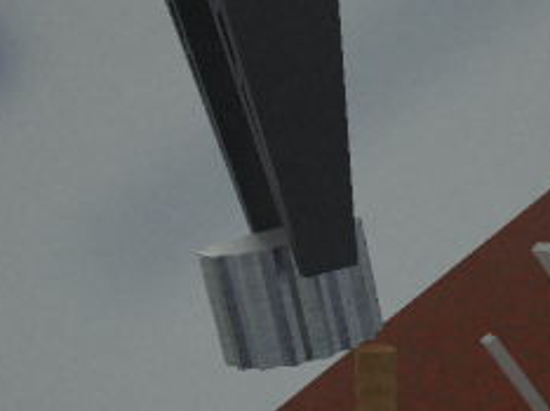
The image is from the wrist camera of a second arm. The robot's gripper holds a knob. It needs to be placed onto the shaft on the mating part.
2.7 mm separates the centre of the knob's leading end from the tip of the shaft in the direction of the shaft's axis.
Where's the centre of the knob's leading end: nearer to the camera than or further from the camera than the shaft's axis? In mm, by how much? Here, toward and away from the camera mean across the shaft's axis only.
4.2 mm nearer
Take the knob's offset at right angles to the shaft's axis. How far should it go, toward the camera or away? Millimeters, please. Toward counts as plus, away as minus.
-4.2 mm
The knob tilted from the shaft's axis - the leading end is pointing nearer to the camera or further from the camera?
Further
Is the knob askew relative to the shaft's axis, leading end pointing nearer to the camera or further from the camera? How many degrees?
2 deg further
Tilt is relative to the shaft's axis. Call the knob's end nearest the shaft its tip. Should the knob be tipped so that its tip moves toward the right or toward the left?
Its tip should move toward the left.
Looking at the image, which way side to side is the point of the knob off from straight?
Right
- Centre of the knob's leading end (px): (304,341)
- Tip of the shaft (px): (375,348)
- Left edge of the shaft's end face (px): (354,349)
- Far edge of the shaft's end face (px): (374,344)
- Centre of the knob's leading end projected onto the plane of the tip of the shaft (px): (304,356)
